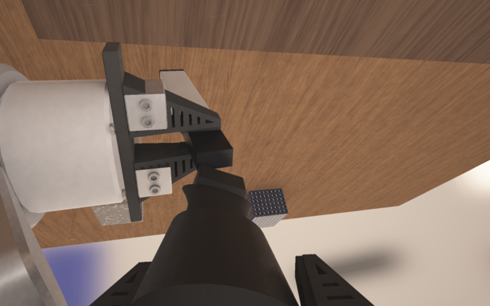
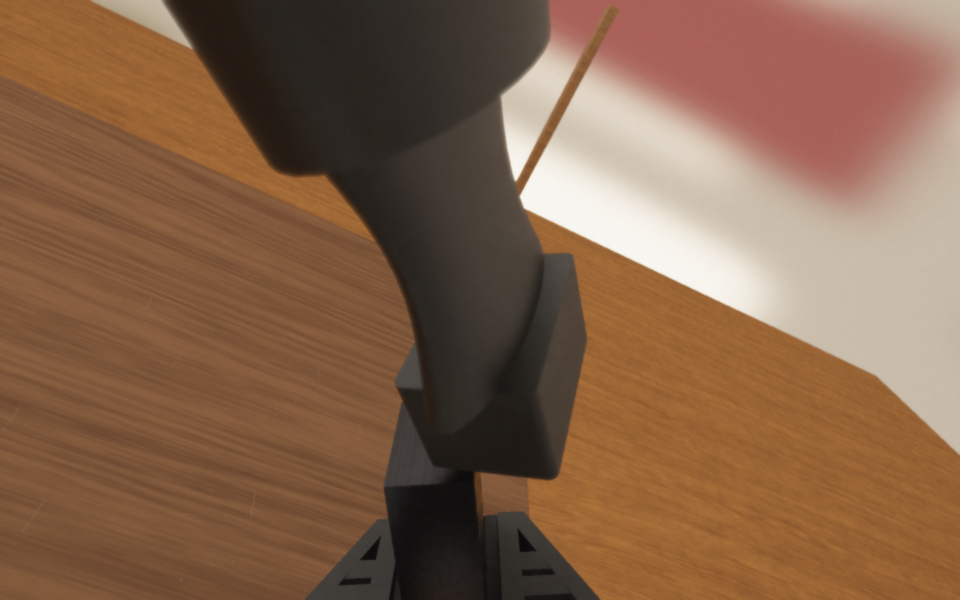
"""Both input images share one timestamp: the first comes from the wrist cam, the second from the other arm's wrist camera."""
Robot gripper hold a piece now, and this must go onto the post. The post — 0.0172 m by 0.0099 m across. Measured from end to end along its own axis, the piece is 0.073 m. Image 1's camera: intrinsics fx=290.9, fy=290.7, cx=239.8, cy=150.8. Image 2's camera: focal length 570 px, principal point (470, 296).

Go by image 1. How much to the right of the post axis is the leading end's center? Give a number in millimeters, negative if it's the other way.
-4.1

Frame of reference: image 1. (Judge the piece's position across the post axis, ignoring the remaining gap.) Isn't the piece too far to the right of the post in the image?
No
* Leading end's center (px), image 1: (217, 183)
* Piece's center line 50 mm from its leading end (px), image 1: (220, 259)

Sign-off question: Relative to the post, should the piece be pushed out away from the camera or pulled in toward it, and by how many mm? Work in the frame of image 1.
In toward the camera, 9.2 mm

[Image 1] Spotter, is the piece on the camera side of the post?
No
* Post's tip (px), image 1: (215, 160)
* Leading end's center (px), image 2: (515, 396)

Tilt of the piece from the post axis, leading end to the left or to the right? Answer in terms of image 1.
Right

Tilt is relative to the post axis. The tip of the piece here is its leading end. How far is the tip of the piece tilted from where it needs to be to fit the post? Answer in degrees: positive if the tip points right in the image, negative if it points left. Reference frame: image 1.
+10°
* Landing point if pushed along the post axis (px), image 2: (516, 433)
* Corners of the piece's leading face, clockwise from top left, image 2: (483, 333), (588, 335), (558, 483), (429, 467)
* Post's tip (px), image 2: (433, 436)
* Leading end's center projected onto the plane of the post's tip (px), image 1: (214, 177)
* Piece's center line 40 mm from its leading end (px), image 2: (412, 43)
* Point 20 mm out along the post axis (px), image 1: (228, 185)
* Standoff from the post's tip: 5.1 mm

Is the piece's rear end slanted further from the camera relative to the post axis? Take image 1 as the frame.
No

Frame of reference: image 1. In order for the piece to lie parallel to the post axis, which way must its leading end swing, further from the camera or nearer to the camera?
Nearer

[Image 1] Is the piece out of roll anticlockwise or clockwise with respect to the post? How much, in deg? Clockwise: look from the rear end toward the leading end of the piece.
Clockwise, 20°
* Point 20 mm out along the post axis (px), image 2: (416, 282)

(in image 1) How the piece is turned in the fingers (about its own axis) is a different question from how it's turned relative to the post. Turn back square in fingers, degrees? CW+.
-25°

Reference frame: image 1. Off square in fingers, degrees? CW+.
+25°

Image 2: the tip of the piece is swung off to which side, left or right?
right
